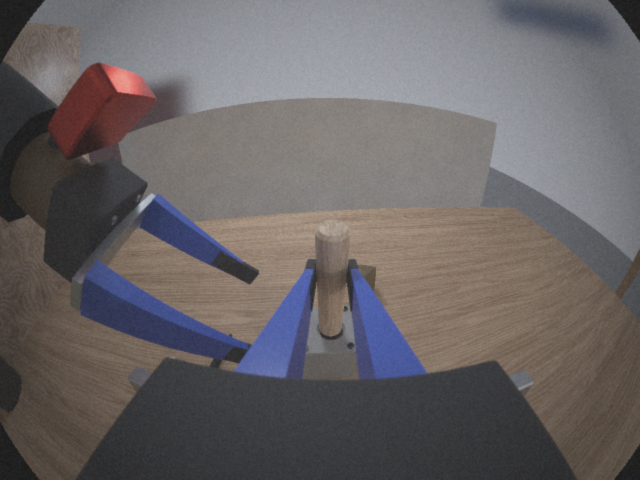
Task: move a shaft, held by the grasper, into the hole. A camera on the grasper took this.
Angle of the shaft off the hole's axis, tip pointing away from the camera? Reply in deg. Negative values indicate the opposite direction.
7
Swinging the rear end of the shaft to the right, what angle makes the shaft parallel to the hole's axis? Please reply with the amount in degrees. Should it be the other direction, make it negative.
-1
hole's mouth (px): x=330, y=328
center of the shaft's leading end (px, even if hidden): x=330, y=327
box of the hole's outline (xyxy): [318, 319, 342, 338]
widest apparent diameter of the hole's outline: 24 px
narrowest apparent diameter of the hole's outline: 19 px
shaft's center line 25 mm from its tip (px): x=330, y=311
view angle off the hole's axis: 36°
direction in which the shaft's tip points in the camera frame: [0.00, 0.77, 0.64]
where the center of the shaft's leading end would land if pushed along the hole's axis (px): x=330, y=329
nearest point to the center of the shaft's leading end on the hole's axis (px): x=330, y=327
